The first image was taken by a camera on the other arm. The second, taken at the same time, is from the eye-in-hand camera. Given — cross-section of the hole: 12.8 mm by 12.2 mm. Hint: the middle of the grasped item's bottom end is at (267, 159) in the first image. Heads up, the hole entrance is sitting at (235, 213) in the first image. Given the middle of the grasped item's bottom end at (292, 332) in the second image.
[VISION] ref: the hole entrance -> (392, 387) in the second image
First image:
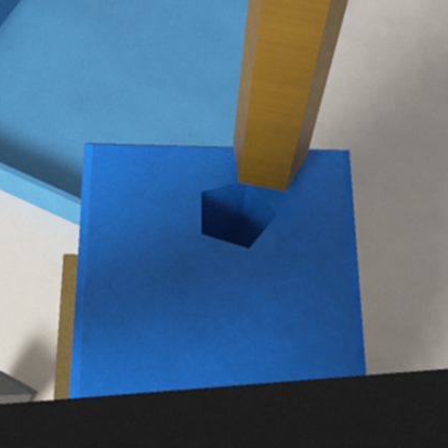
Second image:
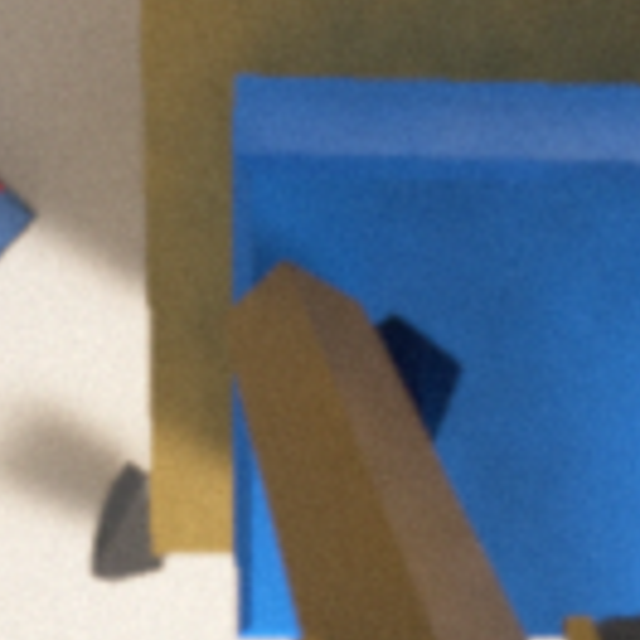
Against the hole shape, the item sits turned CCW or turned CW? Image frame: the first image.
CCW
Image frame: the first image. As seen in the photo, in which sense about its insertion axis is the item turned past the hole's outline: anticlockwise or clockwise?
anticlockwise
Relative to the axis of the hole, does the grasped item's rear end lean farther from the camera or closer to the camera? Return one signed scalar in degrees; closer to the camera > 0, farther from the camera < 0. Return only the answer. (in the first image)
+4
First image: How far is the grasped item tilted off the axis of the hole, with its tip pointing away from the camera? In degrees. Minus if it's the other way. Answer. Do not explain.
+4
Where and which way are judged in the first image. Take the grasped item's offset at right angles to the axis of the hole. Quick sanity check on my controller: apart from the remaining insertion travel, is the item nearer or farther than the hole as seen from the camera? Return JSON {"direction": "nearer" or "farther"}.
{"direction": "farther"}
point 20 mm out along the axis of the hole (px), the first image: (248, 128)
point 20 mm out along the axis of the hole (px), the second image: (408, 452)
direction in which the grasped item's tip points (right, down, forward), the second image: [-0.13, -0.47, 0.87]
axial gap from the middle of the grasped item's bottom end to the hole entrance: 2.1 mm
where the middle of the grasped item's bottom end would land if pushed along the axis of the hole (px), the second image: (292, 327)
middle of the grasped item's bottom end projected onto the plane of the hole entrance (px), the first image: (266, 167)
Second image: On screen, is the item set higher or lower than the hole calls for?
higher
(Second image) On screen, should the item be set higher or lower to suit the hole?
lower
